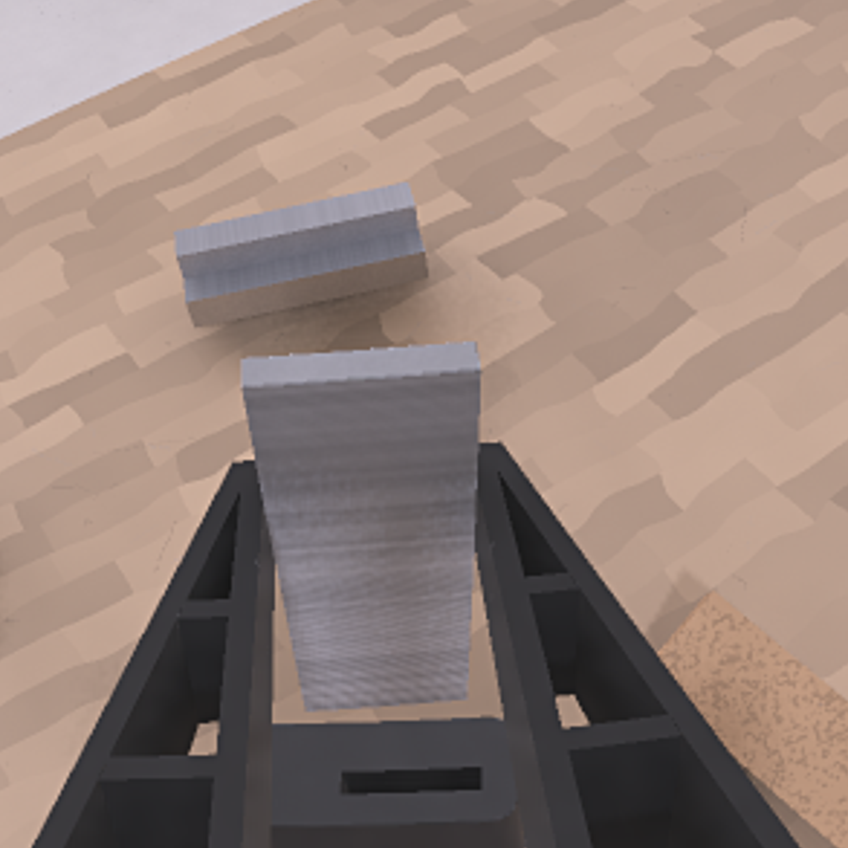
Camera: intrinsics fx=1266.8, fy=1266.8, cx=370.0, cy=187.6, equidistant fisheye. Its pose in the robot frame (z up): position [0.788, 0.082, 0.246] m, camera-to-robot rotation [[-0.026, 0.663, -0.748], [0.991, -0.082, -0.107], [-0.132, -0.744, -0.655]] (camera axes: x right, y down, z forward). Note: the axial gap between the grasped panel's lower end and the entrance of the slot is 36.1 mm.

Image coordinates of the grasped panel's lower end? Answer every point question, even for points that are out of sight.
(385,695)

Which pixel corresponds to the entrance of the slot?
(410,781)

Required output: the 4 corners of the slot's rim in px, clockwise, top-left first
(341,771), (481,766), (481,789), (340,794)

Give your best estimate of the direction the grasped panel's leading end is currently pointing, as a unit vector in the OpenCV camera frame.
[0.04, 0.74, 0.67]

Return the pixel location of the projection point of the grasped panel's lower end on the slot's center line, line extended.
(385,695)

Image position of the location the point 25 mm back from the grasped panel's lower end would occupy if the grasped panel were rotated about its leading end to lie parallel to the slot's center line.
(363,617)

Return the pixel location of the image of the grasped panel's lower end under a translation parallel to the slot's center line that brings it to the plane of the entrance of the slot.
(410,780)

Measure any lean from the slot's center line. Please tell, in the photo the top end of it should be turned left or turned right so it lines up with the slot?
left

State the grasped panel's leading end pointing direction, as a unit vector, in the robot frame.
[-0.01, -0.09, -1.00]

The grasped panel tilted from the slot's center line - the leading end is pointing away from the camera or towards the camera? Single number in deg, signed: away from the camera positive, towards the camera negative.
1.8

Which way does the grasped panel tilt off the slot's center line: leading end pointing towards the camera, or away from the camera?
away

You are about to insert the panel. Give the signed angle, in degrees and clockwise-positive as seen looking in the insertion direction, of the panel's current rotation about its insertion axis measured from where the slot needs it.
-5.0°

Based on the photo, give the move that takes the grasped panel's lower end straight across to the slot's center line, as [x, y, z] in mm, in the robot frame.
[0.1, 0.0, 0.0]

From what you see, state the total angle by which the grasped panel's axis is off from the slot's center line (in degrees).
5.2
